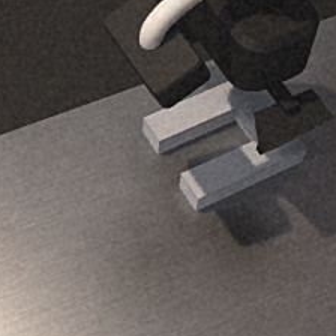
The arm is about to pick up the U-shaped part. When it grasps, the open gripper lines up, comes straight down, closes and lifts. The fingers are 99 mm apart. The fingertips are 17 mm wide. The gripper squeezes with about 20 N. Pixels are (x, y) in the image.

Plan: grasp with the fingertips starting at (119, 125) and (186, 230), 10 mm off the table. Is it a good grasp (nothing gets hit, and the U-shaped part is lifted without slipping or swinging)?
No.
